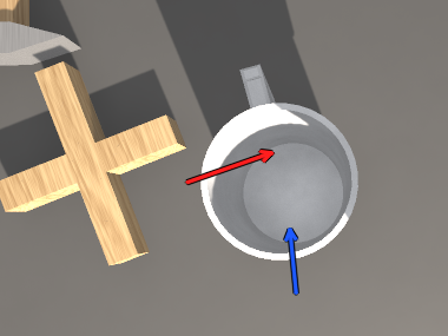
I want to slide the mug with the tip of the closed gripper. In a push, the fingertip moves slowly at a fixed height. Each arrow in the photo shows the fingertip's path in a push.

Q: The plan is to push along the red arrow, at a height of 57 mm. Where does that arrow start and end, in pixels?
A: From [187, 182] to [271, 152]

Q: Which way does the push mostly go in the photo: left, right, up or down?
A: right

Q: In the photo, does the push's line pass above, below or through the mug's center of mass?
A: Above it

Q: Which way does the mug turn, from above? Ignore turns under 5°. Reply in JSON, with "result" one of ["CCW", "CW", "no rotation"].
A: {"result": "CW"}
